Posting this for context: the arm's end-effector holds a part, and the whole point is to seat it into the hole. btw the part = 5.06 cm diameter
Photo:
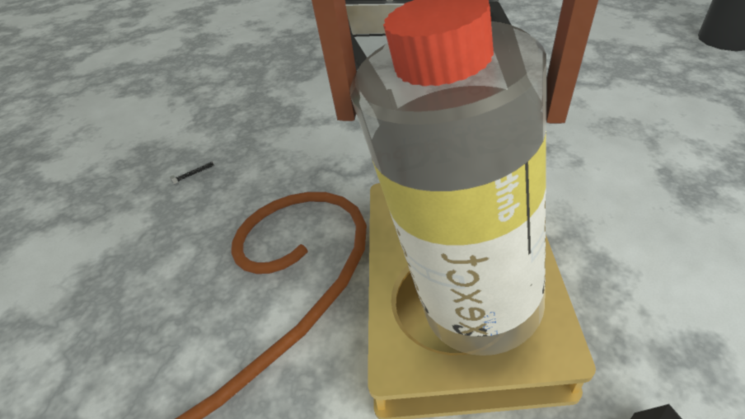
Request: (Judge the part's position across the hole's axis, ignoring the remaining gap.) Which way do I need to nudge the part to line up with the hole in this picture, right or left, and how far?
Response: Left, 13.5 mm
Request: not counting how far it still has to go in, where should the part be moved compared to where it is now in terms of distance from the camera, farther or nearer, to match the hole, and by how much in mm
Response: farther, 7.4 mm
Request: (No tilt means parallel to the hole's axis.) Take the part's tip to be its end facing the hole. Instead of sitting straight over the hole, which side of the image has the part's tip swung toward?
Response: Right
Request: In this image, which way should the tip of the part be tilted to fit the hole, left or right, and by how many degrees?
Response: Left, 9.5 degrees
